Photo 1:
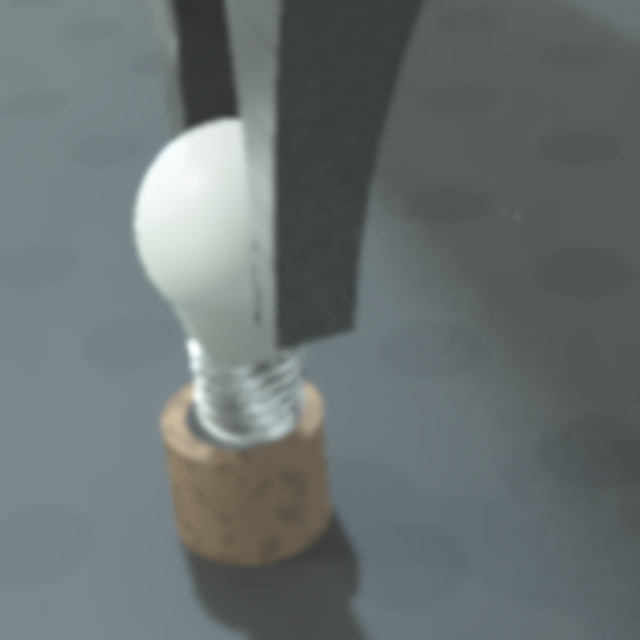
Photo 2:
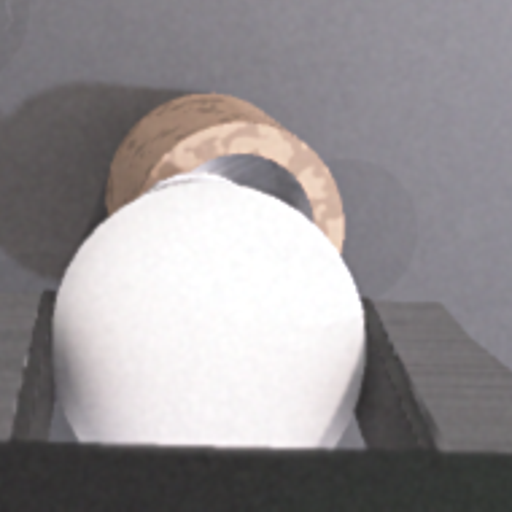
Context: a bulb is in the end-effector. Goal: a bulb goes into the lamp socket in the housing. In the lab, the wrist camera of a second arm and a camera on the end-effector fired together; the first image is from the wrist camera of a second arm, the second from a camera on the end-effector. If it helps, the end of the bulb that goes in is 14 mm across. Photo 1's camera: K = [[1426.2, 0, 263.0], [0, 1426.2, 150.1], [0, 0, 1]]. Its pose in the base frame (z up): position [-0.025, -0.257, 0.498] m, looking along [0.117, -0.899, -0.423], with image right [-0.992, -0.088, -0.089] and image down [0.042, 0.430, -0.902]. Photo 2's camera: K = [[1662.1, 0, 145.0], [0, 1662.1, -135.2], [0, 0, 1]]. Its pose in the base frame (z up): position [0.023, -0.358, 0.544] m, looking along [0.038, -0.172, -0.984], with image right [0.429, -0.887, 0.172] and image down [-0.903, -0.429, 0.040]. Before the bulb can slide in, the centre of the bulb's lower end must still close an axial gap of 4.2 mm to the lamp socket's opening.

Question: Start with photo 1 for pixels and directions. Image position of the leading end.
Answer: [251, 407]
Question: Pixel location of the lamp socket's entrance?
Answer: [241, 413]
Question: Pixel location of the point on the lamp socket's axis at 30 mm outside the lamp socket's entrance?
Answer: [218, 209]
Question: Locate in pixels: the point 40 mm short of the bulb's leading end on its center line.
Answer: [236, 145]
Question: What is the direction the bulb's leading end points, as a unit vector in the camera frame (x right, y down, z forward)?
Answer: [0.04, 0.82, 0.57]
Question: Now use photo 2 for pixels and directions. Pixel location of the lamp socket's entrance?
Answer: [238, 230]
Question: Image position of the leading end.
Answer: [196, 243]
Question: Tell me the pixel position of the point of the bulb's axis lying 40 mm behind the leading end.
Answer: [212, 391]
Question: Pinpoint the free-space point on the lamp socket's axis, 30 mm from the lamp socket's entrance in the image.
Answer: [325, 328]
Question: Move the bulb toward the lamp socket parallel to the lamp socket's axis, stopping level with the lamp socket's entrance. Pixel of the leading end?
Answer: [187, 231]
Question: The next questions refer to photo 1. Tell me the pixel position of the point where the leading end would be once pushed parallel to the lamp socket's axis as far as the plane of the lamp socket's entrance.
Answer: [254, 434]
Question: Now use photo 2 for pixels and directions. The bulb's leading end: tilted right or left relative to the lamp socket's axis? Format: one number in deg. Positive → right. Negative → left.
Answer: 10
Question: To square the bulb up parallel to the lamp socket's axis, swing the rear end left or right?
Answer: Right
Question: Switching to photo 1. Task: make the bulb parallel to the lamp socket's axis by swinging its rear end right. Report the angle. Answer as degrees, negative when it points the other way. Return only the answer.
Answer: -2
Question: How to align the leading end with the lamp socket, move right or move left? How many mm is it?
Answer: Left, 1 mm
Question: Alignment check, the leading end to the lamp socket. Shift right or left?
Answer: Left
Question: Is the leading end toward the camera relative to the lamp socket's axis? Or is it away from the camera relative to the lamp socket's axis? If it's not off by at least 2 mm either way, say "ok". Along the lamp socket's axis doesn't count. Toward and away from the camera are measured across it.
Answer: Toward
